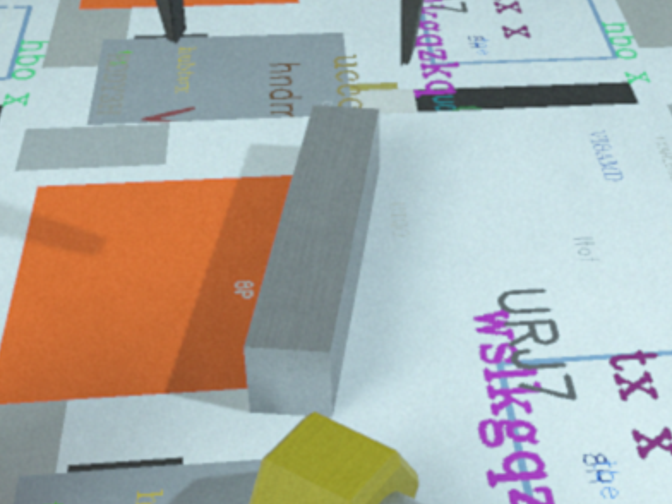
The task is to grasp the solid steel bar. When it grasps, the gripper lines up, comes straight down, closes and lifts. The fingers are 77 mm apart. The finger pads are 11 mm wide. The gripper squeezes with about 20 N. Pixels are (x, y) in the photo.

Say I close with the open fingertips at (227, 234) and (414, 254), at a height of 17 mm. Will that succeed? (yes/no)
yes
